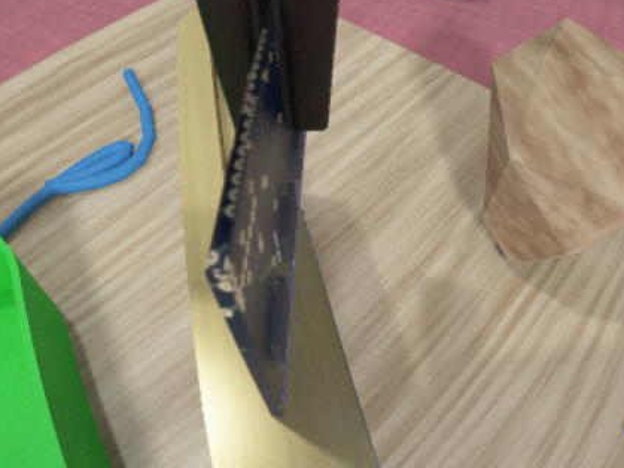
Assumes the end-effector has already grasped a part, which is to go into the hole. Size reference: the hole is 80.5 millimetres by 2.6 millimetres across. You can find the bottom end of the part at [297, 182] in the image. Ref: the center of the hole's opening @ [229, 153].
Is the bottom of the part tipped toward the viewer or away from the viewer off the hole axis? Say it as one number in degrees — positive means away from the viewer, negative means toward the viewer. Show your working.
Bottom at [297, 182]
10 mm back along its center line: [292, 139]
If it were straight, that would be at [293, 139]
The difference has a component of 0.0 px away from the viewer
At about 4.51 px/mm, that's 0.0 / 4.51 = 0.0 mm
Its rear end leans asin(0.0 / 10) = 0° that way
Answer: 0
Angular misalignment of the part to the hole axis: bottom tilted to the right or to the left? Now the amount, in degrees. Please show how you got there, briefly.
Bottom at [297, 182]
10 mm back along its center line: [292, 139]
If it were straight, that would be at [293, 139]
The difference has a component of 0.3 px to the left
At about 6.45 px/mm, that's 0.3 / 6.45 = 0.0 mm
Its rear end leans asin(0.0 / 10) = 0° that way
Answer: 0°
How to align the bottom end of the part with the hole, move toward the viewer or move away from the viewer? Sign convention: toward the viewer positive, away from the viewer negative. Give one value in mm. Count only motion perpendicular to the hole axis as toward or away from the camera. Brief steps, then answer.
Bottom at [297, 182], hole at [229, 153]
Gap along the axis ≈ 0.2 mm
Pushed straight in, it lands at [297, 183]
Its miss has a component of 41.4 px toward the viewer
Scale that way ≈ 4.17 px/mm
Offset = 41.4 / 4.17 = 9.9 mm
Answer: -9.9
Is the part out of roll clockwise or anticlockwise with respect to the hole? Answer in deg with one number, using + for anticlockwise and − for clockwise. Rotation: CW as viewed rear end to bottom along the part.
-15
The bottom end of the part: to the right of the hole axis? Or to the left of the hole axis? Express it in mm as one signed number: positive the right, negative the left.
10.8
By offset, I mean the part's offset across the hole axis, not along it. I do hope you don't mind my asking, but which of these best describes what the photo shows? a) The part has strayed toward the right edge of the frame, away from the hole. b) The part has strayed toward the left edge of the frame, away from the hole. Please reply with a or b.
a
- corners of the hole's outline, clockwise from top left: [210, 38], [220, 36], [274, 354], [255, 357]
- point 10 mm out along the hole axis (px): [220, 111]
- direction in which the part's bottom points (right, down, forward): [0.00, 0.75, 0.66]
